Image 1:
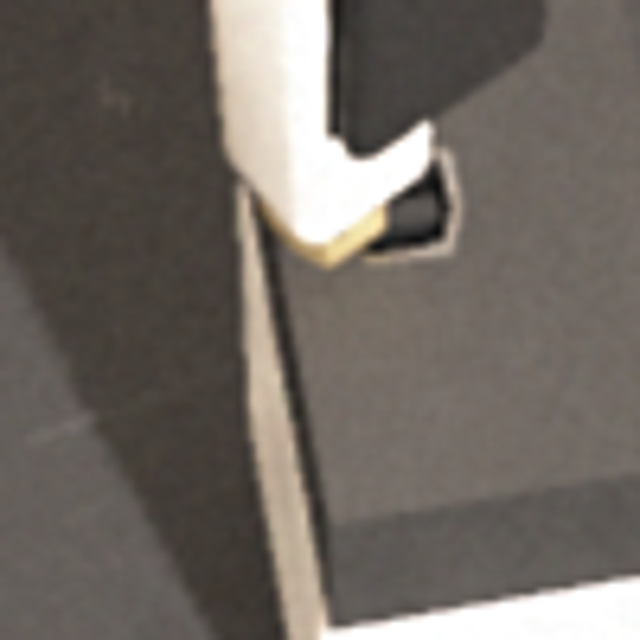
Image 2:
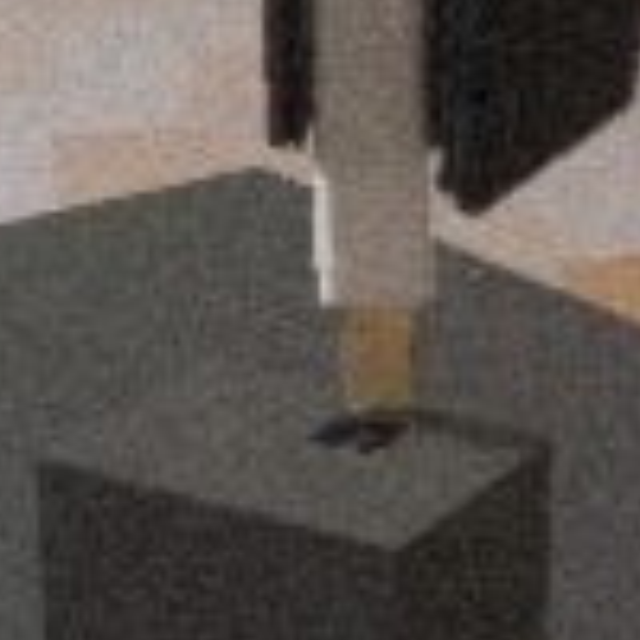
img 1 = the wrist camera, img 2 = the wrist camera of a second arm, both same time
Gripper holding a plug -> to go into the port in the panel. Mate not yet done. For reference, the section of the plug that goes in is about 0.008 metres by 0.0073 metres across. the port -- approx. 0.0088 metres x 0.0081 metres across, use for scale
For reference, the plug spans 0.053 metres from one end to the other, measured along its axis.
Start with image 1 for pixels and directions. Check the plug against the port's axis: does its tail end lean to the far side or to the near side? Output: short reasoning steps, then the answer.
Lower end at (327, 216)
30 mm back along its center line: (323, 45)
If it were straight, that would be at (328, 28)
The difference has a component of 16.2 px to the near side
At about 12.12 px/mm, that's 16.2 / 12.12 = 1.3 mm
Its tail end leans asin(1.3 / 30) = 2° that way, so its lower end points to the far side
=> Near side
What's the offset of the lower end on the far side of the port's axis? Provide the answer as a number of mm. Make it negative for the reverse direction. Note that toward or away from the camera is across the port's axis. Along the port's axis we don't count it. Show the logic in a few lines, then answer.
Image 1: lower end at (327, 216), port at (398, 207)
Image 2: lower end at (379, 395), port at (357, 435)
Let g be the gap along the axis, d the offset away from image 1's camera, and s the offset to the right in image 1
s ≈ -5.7 mm
In image 1 it looks -1.0 mm out along the axis: 0.45 g + 0.89 d + 0.02 s = -1.0
In image 2 it looks 4.3 mm out along the axis: 0.92 g - 0.27 d - 0.29 s = 4.3
Solving: g = 2.3 mm, d = -2.1 mm
=> -2.1
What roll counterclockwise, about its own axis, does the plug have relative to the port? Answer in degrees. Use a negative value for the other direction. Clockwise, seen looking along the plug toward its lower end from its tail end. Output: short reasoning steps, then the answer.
Across its lower end, its midline runs from (288, 244) to (366, 188)
Matched to the port, that would run from (278, 224) to (376, 208)
So it's rolled about 28° counterclockwise
=> +28
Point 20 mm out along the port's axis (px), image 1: (404, 88)
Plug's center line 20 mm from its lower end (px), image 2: (375, 220)
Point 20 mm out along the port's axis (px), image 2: (357, 260)
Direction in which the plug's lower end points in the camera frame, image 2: [0.01, 0.96, 0.28]
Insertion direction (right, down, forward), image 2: [-0.02, 0.95, 0.31]
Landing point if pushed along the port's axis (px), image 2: (379, 415)
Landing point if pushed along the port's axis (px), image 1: (327, 229)
